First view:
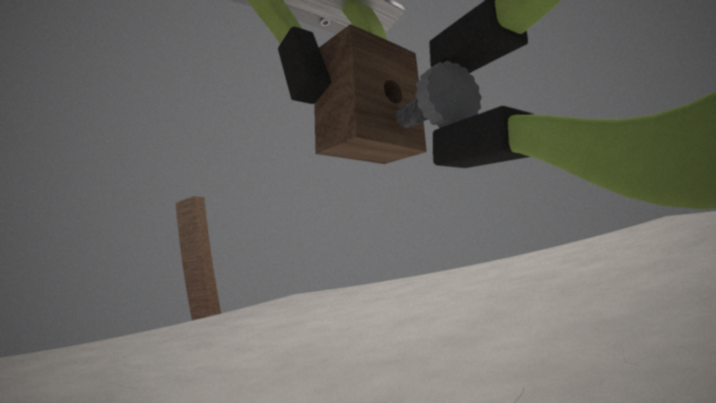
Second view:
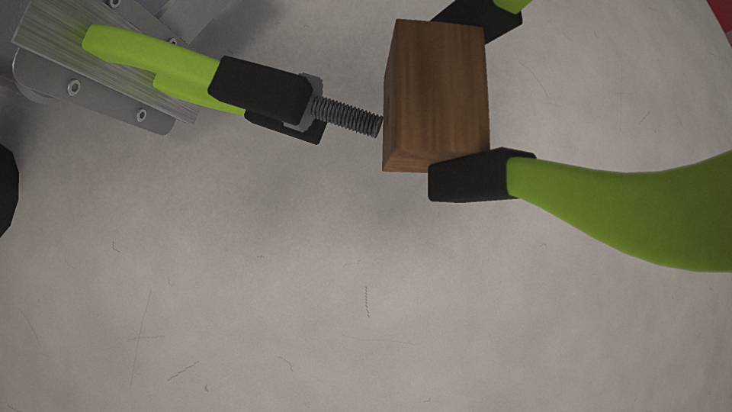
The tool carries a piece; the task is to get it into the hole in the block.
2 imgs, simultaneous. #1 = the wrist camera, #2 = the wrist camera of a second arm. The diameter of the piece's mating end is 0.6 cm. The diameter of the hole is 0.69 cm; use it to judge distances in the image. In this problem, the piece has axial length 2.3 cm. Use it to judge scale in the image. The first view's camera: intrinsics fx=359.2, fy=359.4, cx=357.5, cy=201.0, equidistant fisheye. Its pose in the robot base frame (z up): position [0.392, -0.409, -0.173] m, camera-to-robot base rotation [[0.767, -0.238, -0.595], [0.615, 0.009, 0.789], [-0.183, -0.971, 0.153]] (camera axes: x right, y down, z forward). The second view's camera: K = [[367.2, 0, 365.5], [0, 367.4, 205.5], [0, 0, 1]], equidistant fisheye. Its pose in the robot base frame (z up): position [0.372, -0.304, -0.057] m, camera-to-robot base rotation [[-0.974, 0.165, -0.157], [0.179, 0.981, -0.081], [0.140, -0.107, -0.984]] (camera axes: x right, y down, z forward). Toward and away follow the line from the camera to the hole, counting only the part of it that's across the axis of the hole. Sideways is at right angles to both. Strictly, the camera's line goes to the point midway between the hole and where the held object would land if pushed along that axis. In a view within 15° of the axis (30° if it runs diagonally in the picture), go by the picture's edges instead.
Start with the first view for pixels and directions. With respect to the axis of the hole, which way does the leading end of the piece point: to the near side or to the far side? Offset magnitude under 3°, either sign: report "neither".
Far side
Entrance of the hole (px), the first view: (393, 91)
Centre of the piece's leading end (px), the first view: (405, 117)
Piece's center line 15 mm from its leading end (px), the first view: (436, 101)
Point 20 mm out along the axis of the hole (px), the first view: (453, 64)
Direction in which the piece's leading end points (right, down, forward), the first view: [-0.36, 0.03, 0.93]
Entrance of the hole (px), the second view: (387, 110)
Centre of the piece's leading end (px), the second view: (379, 127)
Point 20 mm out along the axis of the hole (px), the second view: (297, 108)
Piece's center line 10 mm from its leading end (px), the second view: (340, 114)
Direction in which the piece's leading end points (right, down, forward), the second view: [0.93, 0.35, -0.09]
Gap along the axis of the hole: 1.4 mm
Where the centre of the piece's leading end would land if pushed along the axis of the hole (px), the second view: (385, 127)
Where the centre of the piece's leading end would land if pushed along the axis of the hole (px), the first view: (401, 118)
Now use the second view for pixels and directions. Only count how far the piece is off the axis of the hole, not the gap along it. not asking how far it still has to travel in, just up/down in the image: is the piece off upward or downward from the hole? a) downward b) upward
a
